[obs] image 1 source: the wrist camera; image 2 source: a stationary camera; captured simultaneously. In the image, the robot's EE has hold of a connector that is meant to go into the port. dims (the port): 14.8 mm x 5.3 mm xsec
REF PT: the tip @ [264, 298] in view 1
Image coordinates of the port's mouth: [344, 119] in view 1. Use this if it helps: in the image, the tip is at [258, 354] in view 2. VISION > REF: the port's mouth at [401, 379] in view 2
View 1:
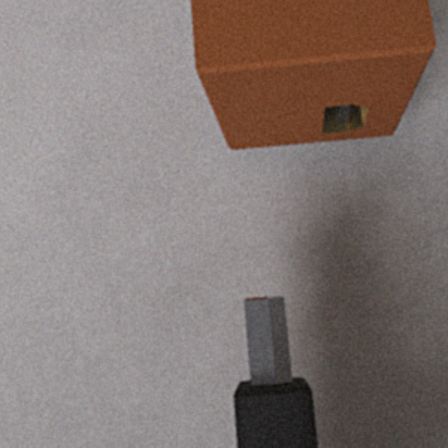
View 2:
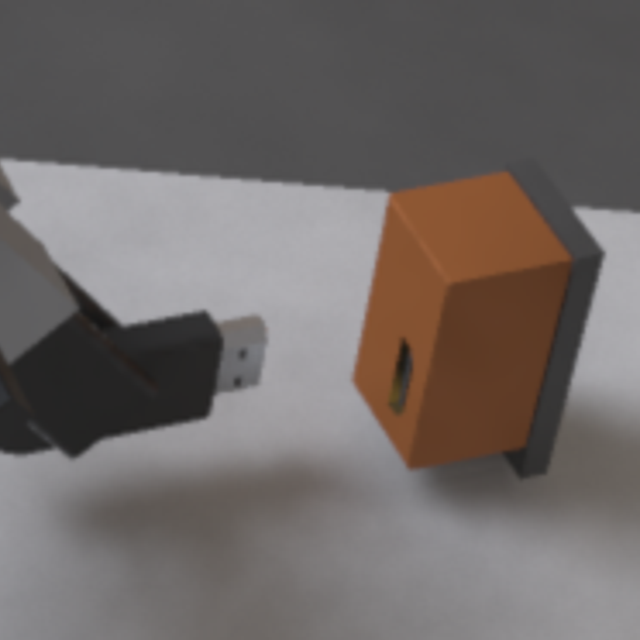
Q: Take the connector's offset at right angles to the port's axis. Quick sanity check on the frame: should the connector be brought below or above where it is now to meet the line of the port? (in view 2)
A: Below
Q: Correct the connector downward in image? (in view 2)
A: Yes
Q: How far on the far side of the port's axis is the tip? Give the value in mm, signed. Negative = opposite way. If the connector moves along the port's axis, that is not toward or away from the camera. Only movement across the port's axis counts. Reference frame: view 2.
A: +8
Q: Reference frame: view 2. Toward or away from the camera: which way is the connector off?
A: Away from the camera
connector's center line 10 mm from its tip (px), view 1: [272, 392]
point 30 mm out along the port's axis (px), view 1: [379, 381]
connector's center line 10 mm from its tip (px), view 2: [202, 365]
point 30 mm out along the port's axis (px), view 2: [233, 413]
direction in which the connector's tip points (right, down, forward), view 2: [0.95, -0.21, 0.24]
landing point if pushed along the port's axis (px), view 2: [371, 332]
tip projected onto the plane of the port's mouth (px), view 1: [248, 127]
